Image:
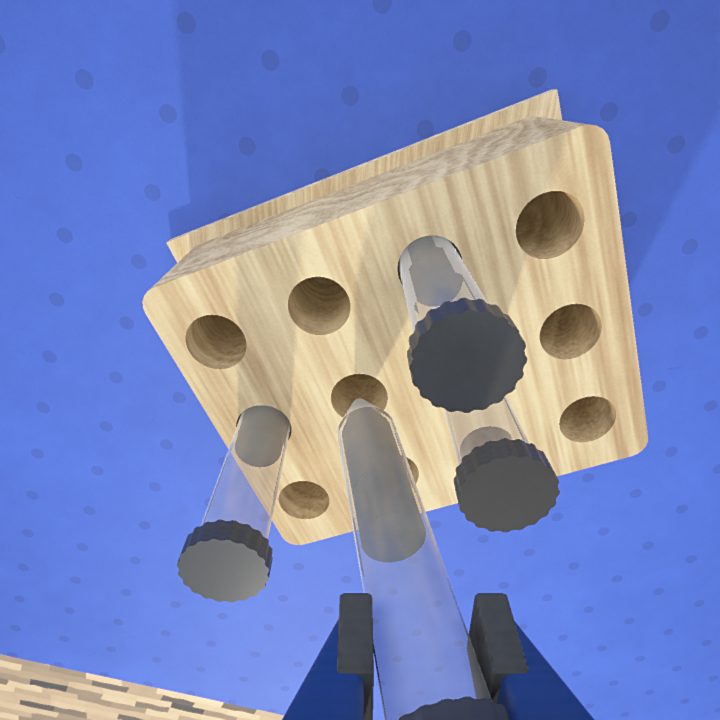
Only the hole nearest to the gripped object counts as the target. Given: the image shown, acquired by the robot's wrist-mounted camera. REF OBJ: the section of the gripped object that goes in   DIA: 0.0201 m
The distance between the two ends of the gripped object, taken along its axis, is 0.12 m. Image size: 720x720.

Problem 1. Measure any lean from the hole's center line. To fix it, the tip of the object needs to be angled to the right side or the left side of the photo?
It needs to be angled to the right side.
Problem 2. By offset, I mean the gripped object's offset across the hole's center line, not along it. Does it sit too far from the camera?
Yes.
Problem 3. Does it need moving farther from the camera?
No.
